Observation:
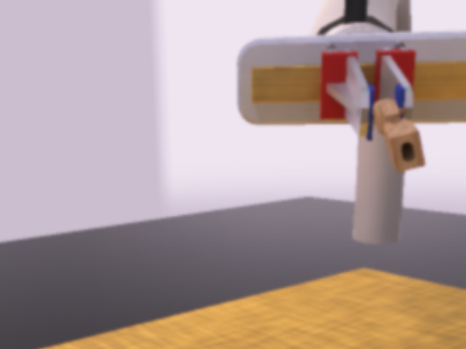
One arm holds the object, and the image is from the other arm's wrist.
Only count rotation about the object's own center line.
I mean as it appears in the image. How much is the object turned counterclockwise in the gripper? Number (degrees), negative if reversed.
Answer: 15
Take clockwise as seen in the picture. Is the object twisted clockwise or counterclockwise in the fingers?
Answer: counterclockwise
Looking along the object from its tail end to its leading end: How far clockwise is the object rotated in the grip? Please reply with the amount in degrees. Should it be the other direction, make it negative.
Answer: 15
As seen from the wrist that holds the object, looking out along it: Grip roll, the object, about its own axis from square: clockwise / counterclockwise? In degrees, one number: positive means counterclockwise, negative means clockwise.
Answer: -15
